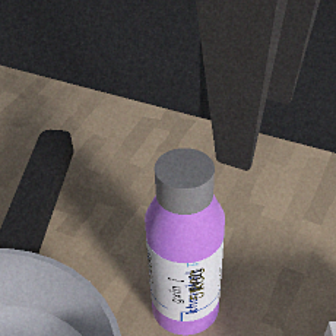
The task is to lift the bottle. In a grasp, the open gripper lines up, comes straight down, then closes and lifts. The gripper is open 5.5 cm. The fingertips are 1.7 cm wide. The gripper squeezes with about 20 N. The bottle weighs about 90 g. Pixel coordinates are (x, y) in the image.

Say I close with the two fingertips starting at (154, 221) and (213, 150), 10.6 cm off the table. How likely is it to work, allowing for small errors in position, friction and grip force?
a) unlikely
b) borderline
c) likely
c
